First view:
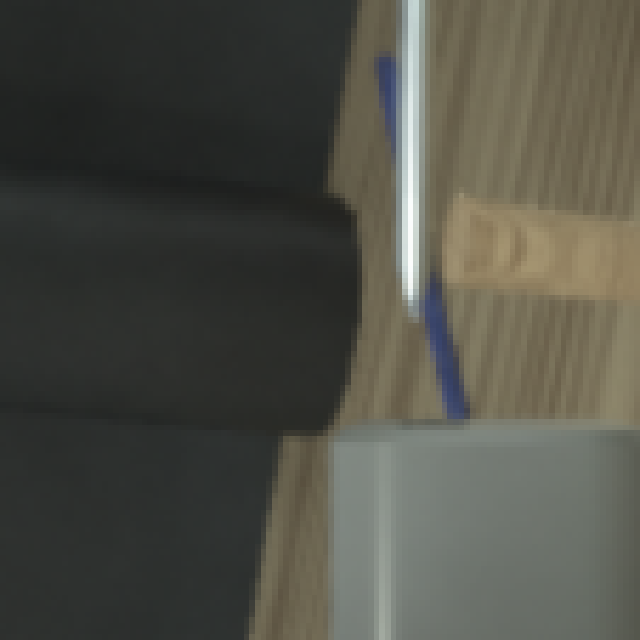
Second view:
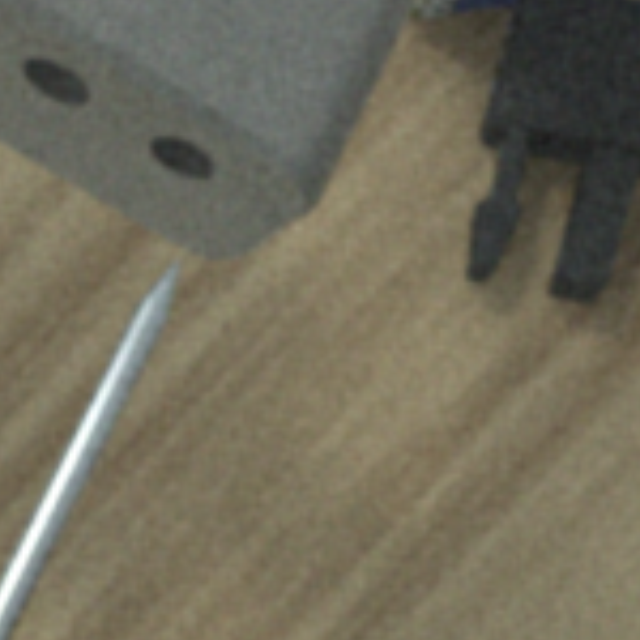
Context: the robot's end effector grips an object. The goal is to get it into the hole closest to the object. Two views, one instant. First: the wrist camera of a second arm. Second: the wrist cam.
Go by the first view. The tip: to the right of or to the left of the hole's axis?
left
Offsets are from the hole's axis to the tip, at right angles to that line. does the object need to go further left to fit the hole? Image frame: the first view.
no
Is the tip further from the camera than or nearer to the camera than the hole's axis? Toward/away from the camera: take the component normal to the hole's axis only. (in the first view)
further
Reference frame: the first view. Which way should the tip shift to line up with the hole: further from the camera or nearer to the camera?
nearer
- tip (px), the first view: (415, 318)
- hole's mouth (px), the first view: (441, 421)
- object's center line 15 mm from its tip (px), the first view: (416, 134)
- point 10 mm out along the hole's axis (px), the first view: (441, 295)
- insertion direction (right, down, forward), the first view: [0.00, 1.00, 0.02]
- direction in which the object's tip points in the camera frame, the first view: [-0.01, 1.00, 0.03]
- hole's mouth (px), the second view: (182, 158)
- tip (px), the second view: (177, 262)
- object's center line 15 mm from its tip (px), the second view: (90, 438)
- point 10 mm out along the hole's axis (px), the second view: (126, 272)
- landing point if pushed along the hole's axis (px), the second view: (224, 167)
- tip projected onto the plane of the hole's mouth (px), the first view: (414, 420)
